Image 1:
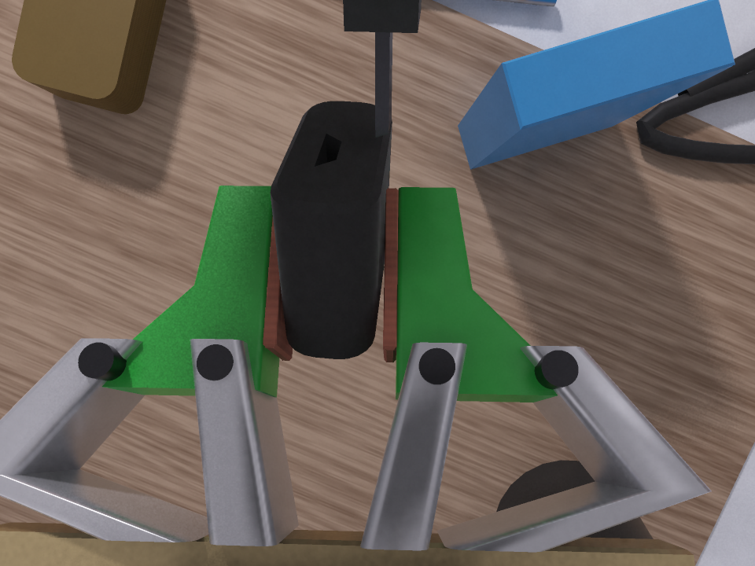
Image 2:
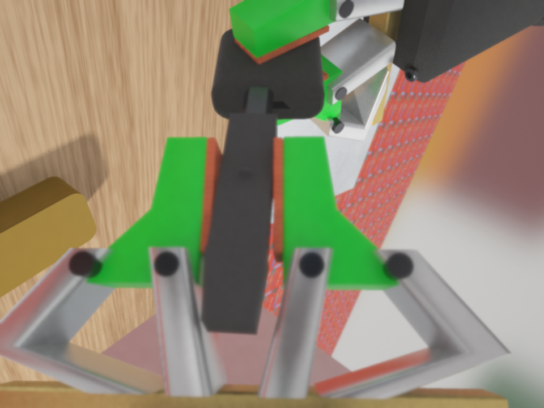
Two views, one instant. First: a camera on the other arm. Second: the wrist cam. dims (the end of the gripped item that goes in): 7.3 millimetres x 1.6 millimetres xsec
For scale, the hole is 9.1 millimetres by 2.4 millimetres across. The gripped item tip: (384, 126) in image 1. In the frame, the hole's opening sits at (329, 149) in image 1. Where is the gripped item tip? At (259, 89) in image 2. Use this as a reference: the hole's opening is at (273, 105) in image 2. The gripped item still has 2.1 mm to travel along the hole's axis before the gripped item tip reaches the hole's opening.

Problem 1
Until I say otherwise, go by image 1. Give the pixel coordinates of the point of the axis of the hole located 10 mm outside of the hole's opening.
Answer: (327, 72)
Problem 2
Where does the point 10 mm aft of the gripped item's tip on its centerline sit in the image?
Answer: (384, 46)
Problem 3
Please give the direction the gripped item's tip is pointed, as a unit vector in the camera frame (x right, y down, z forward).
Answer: [0.00, 0.78, 0.62]
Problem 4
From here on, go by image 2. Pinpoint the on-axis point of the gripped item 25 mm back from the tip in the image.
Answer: (249, 166)
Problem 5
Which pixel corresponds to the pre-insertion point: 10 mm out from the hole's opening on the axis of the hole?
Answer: (272, 131)
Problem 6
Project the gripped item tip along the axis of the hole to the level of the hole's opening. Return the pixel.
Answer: (259, 84)
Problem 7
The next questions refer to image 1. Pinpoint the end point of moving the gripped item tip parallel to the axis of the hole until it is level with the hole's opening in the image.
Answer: (383, 141)
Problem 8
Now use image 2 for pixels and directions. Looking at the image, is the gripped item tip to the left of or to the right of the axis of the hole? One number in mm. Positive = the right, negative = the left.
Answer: -3.9
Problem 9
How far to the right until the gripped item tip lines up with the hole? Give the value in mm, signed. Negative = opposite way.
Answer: +3.9
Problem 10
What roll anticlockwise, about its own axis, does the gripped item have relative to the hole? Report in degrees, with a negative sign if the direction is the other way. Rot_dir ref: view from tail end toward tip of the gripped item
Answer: 0
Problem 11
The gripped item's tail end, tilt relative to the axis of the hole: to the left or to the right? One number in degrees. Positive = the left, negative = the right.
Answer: +2
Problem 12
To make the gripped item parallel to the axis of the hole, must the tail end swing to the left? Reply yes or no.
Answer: No
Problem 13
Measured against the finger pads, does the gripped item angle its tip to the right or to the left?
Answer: Right
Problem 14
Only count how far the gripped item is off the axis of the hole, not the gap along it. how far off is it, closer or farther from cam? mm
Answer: closer, 6.4 mm
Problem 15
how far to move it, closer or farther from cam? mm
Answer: farther, 6.4 mm
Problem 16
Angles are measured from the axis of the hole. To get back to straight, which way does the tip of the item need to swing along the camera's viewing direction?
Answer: Away from the camera
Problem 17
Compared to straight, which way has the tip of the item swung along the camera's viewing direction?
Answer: Toward the camera
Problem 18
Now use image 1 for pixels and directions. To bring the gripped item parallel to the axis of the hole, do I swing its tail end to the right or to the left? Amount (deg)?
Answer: Right, 2°
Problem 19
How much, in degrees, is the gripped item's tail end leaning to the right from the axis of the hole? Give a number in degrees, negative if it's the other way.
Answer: -2
